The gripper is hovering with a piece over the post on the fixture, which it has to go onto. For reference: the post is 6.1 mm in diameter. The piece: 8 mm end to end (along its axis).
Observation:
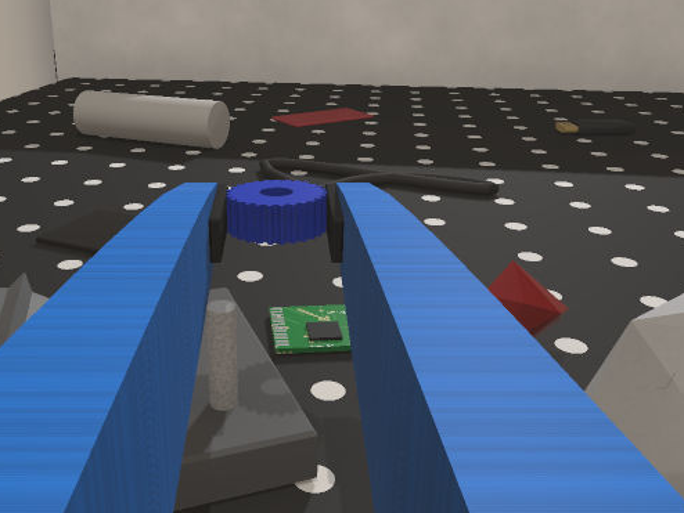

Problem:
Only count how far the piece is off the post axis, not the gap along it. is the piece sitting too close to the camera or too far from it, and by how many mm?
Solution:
too far from the camera, 3.2 mm

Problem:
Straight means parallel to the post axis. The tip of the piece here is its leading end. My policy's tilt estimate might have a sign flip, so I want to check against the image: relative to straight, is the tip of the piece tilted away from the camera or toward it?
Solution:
The tip is tilted toward the camera.

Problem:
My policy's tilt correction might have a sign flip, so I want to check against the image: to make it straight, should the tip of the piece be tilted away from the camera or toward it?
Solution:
The tip should be tilted away from the camera.

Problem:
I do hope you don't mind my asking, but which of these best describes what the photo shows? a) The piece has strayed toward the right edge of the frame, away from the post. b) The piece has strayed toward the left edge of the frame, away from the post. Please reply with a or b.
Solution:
a
